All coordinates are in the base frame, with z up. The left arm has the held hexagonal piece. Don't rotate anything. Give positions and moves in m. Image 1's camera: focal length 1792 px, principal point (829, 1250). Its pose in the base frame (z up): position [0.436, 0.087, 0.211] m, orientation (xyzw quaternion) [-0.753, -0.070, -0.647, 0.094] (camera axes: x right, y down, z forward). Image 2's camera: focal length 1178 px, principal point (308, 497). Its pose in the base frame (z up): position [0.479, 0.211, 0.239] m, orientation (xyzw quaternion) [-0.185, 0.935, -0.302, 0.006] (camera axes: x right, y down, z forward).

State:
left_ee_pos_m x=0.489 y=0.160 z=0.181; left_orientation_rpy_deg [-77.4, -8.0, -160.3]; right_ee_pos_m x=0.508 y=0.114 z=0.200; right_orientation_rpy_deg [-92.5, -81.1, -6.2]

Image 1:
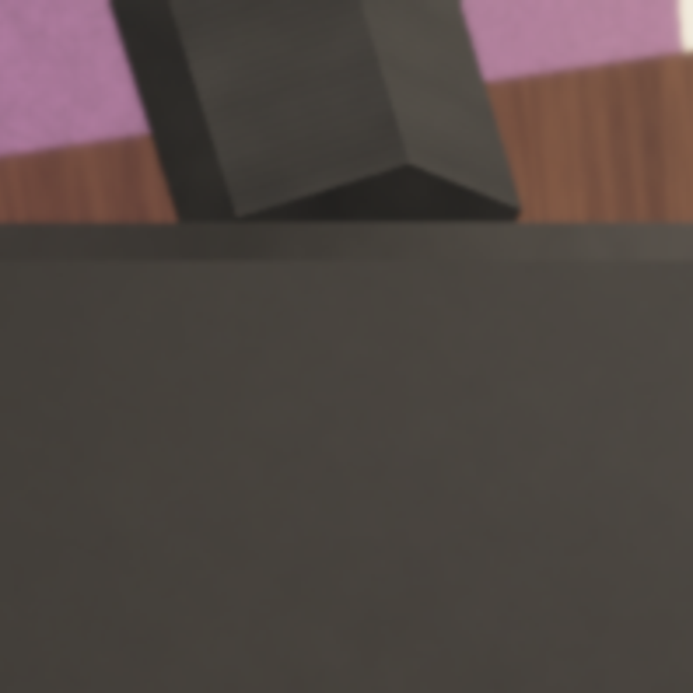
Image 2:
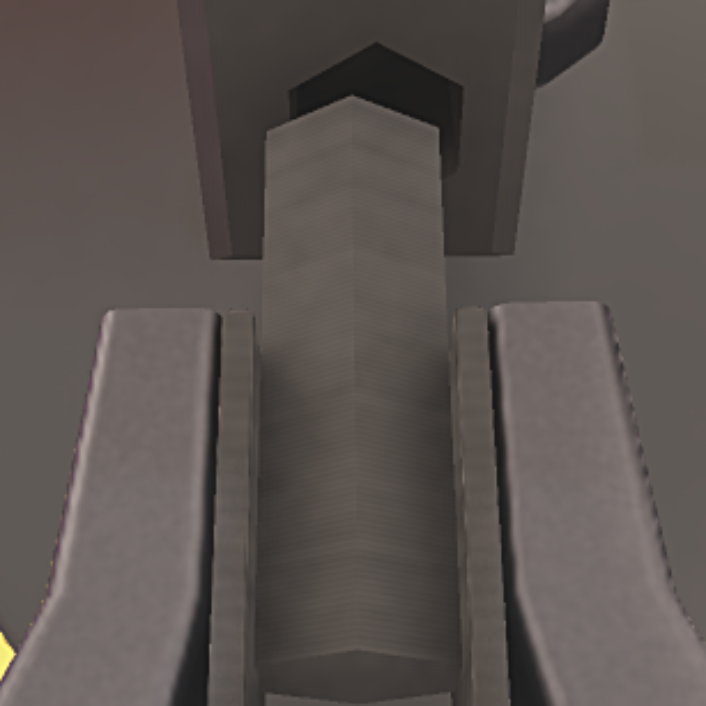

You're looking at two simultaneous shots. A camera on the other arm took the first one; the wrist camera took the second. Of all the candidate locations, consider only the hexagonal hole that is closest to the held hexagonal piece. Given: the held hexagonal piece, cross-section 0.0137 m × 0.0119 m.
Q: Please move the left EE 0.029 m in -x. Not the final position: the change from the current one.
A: x=-0.029 y=0.000 z=0.000
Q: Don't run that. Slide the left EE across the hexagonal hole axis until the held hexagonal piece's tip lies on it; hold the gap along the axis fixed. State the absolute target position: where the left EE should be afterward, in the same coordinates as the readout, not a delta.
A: x=0.487 y=0.159 z=0.181
